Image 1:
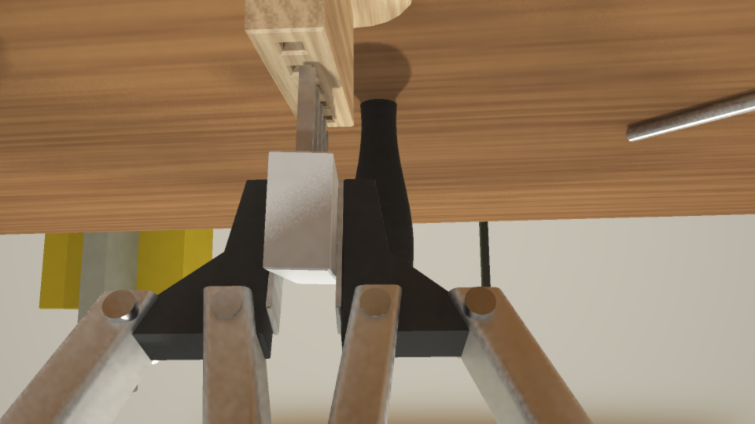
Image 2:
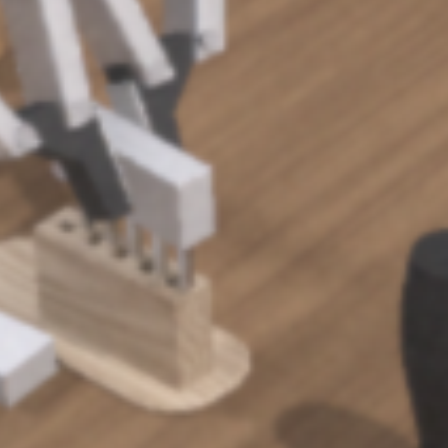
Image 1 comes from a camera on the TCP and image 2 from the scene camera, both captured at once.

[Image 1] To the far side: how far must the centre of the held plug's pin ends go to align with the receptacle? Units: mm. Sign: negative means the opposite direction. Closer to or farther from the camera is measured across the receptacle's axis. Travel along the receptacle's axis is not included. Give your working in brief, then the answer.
Image 1: leading end at [316, 105], receptacle at [310, 89]
Image 2: leading end at [137, 256], receptacle at [120, 252]
Let g be the gap along the axis, d the offset away from image 1's camera, and s the offset to the right in image 1
s ≈ 1.1 mm
In image 1 it looks 2.8 mm out along the axis: 0.93 g + 0.36 d = 2.8
In image 2 it looks -0.9 mm out along the axis: 0.82 g - 0.47 d + 0.33 s = -0.9
Solving: g = 1.2 mm, d = 4.7 mm
Final answer: -4.7
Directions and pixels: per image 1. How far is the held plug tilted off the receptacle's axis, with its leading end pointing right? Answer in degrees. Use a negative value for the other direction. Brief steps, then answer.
Leading end at [316, 105]
30 mm back along its center line: [309, 275]
If it were straight, that would be at [315, 275]
The difference has a component of 5.4 px left
At about 5.94 px/mm, that's 5.4 / 5.94 = 0.9 mm
Its tail end leans asin(0.9 / 30) = 2° that way, so its leading end points right
Final answer: 2
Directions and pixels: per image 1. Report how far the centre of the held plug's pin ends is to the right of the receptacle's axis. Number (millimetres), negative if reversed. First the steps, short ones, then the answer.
Leading end at [316, 105], receptacle at [310, 89]
Gap along the axis ≈ 1.2 mm
Pushed straight in, it lands at [316, 99]
Its miss has a component of 6.3 px right
Scale that way ≈ 5.78 px/mm
Offset = 6.3 / 5.78 = 1.1 mm
Final answer: 1.1
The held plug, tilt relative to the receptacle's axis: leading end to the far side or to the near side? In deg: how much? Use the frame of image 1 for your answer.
0 degrees
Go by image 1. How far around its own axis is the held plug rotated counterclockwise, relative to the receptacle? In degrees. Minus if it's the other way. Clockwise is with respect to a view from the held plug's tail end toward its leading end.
-4
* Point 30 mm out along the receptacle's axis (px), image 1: [308, 265]
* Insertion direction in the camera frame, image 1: [-0.01, -0.99, 0.17]
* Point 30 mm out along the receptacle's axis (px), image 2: [113, 135]
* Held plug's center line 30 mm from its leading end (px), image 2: [127, 140]
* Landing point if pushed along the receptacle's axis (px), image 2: [137, 260]
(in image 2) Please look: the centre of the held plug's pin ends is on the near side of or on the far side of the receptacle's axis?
Near side
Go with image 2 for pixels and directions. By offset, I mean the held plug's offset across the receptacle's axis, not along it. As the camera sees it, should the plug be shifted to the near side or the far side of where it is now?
the far side
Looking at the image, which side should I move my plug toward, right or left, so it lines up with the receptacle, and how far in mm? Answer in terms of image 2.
Left, 3.6 mm
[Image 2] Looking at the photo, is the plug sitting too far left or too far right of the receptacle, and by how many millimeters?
Too far right, 3.6 mm
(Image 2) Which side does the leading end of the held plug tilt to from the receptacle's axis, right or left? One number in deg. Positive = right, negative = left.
1
